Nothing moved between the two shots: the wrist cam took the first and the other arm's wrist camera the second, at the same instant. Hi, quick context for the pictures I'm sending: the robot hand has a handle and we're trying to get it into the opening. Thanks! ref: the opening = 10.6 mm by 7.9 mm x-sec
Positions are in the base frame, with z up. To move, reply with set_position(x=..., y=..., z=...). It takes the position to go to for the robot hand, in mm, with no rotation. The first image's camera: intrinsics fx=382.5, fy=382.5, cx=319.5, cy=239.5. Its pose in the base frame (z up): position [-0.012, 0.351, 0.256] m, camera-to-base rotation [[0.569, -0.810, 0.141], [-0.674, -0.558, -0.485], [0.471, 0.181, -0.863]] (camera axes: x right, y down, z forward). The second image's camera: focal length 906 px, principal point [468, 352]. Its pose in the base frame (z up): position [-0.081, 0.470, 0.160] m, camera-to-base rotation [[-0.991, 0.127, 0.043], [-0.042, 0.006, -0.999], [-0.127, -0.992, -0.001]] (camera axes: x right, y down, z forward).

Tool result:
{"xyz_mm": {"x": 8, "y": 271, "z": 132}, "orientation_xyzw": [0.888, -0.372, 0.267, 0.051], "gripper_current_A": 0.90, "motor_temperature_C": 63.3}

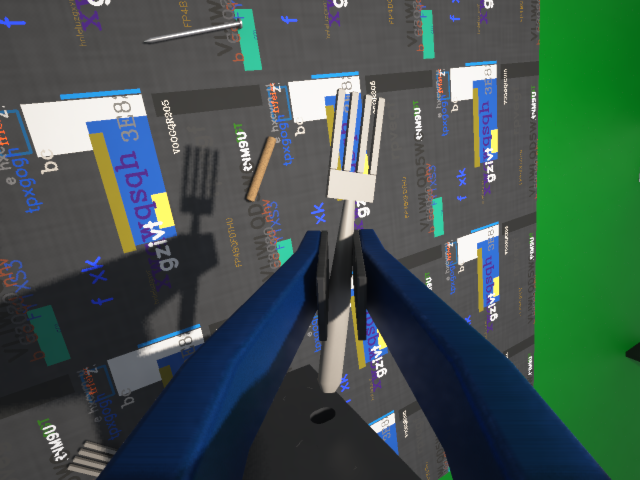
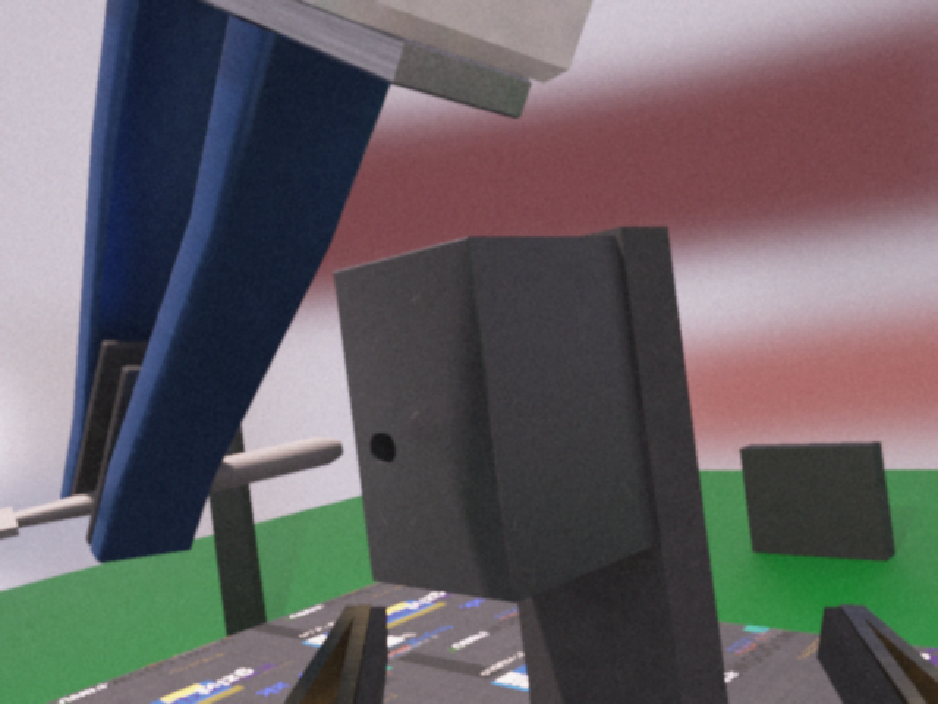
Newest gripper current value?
0.90 A

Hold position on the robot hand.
set_position(x=8, y=271, z=132)

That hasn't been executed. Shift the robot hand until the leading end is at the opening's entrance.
set_position(x=-2, y=264, z=130)
